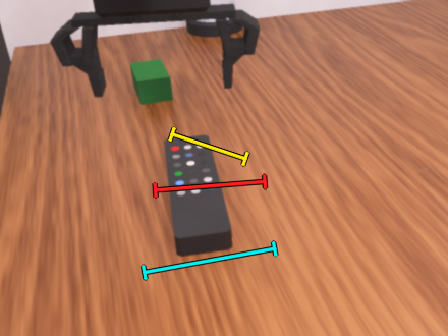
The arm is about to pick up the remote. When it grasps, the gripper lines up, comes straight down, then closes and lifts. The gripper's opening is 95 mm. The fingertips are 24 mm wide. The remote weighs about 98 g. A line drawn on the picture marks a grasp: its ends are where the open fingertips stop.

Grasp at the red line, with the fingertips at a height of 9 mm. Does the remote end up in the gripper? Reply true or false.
true
